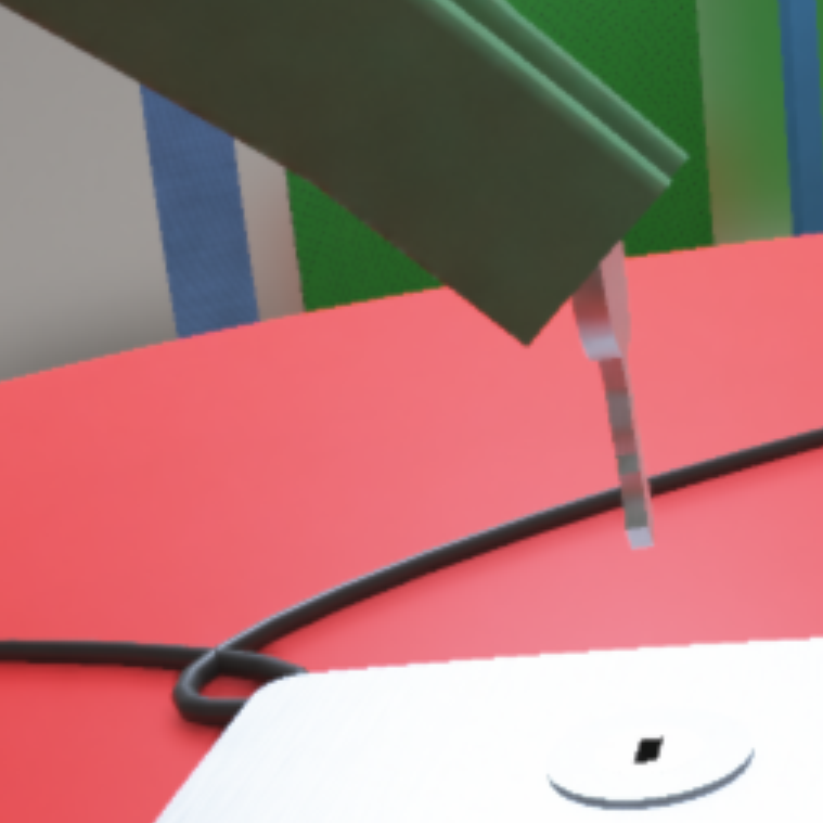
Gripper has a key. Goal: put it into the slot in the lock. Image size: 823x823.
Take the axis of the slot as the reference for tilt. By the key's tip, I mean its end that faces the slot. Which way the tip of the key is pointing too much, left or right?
It points too much to the right.
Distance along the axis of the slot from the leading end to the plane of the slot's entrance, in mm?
24.9 mm
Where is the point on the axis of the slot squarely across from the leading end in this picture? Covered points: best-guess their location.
[624, 545]
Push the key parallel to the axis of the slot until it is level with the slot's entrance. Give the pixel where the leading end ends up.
[667, 750]
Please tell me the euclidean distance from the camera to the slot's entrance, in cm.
19.0 cm
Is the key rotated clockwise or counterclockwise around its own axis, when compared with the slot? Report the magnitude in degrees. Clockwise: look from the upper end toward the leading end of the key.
3° counterclockwise
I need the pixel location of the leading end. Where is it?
[643, 545]
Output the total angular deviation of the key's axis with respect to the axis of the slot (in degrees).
3
